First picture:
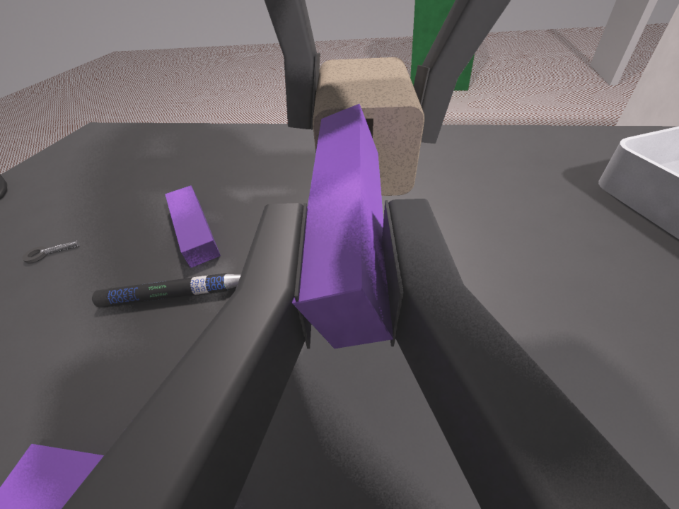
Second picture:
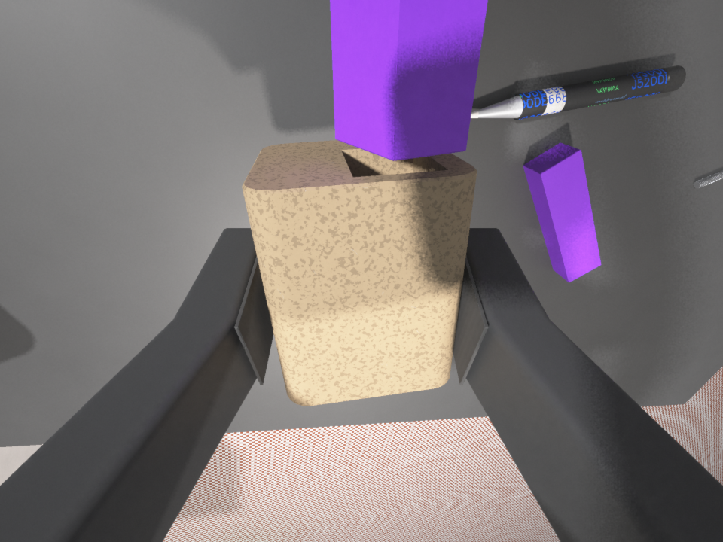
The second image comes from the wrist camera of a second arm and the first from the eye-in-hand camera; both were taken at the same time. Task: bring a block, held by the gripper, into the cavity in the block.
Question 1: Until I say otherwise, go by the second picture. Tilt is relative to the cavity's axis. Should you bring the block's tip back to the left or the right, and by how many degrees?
The right, 2.0°
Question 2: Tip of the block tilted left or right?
Left
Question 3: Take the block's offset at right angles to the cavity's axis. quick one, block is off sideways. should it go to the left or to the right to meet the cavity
to the left
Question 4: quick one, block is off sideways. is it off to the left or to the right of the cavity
to the right
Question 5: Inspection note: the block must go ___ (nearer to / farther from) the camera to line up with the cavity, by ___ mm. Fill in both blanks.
Farther from, 6 mm
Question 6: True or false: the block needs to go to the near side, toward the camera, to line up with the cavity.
False
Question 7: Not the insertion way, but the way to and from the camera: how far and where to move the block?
6 mm farther from the camera
